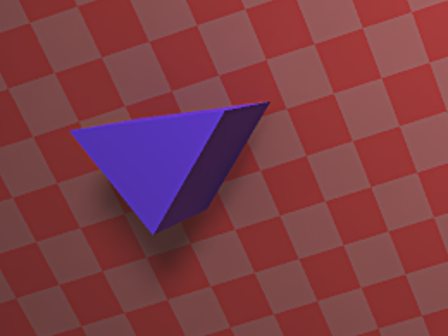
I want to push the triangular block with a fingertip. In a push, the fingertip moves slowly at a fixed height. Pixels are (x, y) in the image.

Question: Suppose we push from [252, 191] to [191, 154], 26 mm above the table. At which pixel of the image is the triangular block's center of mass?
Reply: [179, 151]

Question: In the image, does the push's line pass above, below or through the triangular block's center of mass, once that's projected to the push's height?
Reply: Above it

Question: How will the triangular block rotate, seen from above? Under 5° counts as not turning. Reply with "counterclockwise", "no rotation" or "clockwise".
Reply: counterclockwise
